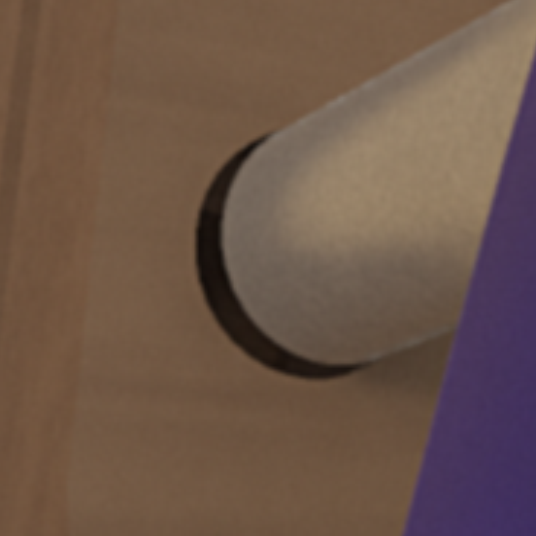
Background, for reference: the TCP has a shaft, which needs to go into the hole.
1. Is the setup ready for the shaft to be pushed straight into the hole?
Yes. It's lined up and straight, so push it straight in.
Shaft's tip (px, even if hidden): (329, 244)
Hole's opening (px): (314, 250)
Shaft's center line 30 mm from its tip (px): (492, 167)
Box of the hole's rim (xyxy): [194, 127, 426, 379]
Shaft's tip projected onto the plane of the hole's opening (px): (314, 250)
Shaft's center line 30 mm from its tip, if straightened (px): (492, 167)
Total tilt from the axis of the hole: 0°
